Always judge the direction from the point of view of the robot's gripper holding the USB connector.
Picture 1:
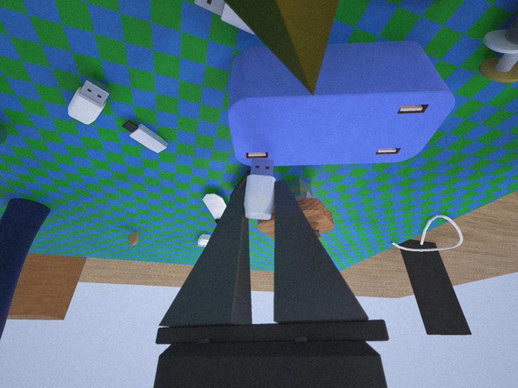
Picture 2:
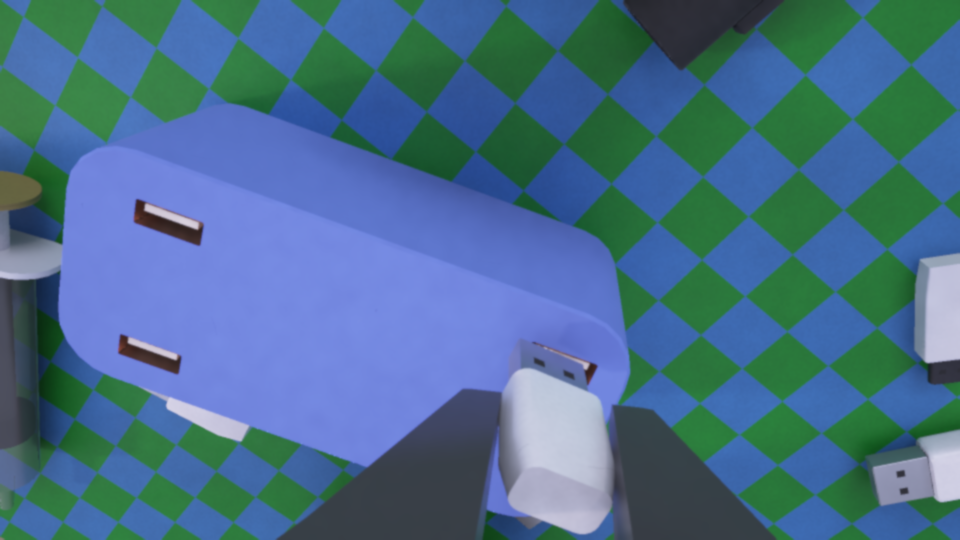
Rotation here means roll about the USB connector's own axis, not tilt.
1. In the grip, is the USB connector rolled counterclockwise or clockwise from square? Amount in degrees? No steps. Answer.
22° clockwise
